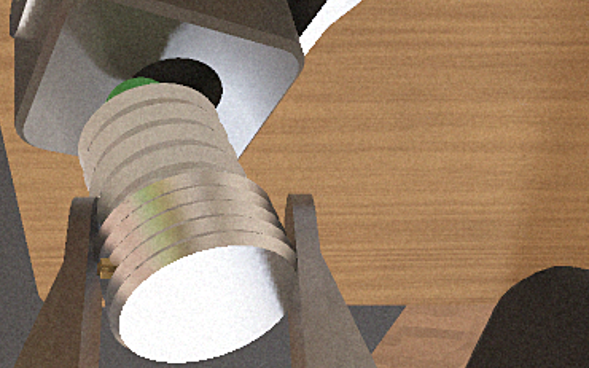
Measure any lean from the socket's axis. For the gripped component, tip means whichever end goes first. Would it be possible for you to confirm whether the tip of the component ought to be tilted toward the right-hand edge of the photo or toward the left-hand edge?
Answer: It ought to be tilted toward the right-hand edge.

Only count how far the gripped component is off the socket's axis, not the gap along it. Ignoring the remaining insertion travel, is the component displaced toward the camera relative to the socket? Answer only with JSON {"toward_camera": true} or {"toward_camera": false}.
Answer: {"toward_camera": true}

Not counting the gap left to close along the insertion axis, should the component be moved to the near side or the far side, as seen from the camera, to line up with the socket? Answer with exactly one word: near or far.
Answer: far

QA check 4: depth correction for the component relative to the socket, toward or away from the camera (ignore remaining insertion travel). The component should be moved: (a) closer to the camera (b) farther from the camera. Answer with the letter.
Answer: b

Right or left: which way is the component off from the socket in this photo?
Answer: It's off to the left.

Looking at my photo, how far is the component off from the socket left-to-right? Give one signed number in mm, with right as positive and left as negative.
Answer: -7.7 mm

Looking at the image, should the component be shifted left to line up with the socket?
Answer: No

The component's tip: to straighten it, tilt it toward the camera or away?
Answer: Toward, by 5°.

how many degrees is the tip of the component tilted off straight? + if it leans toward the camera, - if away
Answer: -5°
